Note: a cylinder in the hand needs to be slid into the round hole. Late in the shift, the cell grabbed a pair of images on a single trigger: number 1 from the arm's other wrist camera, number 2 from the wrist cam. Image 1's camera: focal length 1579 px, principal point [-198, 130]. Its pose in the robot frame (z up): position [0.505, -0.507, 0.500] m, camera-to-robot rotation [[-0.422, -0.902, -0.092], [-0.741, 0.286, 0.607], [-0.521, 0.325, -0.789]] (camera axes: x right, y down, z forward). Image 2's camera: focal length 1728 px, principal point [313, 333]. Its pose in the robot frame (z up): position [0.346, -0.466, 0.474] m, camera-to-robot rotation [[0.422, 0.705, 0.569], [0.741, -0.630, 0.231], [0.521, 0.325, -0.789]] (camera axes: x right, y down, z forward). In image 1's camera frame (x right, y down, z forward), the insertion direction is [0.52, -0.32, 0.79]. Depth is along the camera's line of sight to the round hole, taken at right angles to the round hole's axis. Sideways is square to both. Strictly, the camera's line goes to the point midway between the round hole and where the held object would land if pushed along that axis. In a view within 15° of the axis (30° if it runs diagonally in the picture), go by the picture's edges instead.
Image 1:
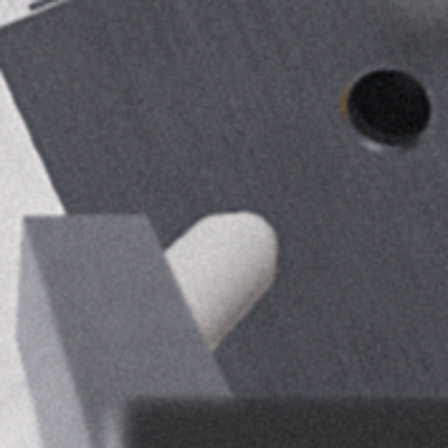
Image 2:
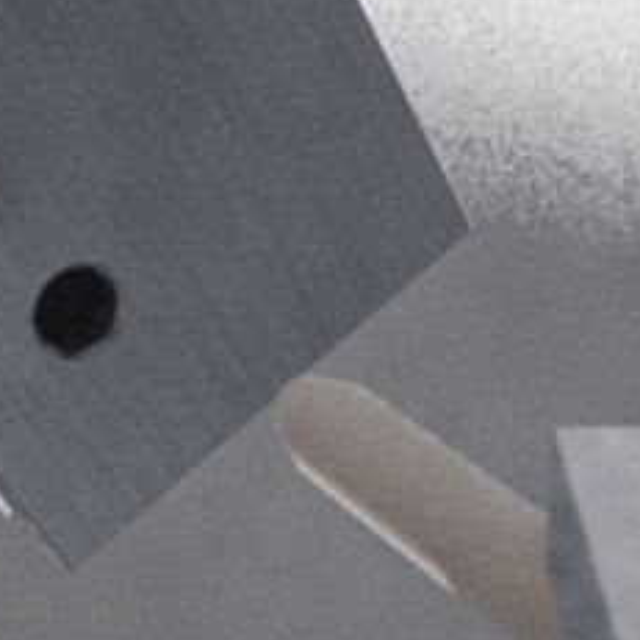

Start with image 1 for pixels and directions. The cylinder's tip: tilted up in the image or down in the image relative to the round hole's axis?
down
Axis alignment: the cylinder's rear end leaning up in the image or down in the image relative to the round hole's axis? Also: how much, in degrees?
up, 3.3°
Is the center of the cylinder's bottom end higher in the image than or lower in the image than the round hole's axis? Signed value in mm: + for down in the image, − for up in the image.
3.1
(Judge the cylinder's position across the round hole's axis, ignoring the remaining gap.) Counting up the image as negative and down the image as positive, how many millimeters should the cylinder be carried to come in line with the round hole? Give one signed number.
-3.1 mm
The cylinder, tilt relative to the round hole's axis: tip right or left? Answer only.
right
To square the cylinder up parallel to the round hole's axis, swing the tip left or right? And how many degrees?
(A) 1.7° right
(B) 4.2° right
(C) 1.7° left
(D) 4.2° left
C
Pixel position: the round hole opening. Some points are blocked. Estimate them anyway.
[387, 109]
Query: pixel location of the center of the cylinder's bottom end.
[247, 241]
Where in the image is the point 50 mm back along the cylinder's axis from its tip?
[71, 415]
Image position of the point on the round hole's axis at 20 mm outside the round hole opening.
[350, 159]
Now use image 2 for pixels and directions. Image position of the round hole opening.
[80, 312]
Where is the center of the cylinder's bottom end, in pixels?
[300, 405]
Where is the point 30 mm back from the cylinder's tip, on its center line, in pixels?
[476, 537]
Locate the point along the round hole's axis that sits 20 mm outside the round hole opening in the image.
[152, 367]
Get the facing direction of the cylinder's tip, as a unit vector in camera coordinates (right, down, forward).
[-0.55, -0.37, 0.75]
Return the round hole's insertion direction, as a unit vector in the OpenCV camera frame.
[-0.52, -0.32, 0.79]
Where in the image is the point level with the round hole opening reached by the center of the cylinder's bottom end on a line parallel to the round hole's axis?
[120, 280]
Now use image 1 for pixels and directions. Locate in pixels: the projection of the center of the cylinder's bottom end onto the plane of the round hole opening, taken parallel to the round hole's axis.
[341, 122]
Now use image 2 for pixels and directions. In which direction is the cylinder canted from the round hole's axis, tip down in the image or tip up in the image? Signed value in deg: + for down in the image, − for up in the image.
-1.3
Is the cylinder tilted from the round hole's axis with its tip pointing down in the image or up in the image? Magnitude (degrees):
up, 1.3°
